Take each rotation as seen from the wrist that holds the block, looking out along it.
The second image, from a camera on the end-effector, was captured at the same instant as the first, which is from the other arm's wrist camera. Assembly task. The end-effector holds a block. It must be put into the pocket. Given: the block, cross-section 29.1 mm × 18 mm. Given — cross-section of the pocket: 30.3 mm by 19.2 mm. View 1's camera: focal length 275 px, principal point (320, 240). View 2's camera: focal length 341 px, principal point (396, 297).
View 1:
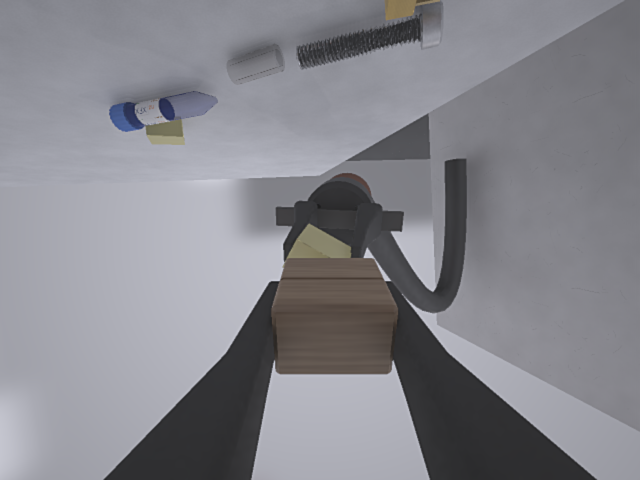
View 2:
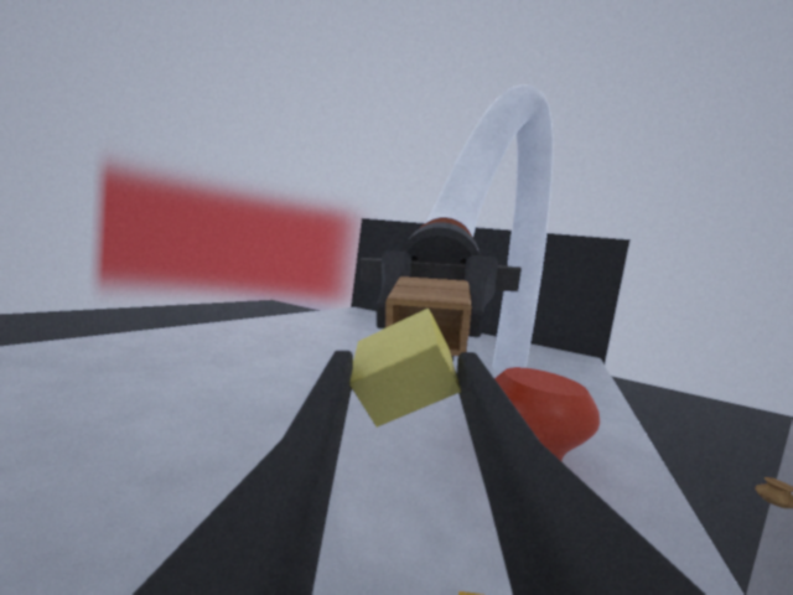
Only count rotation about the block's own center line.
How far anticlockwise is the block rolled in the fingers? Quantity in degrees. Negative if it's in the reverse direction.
28
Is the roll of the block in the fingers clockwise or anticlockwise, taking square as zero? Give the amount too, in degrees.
28° anticlockwise
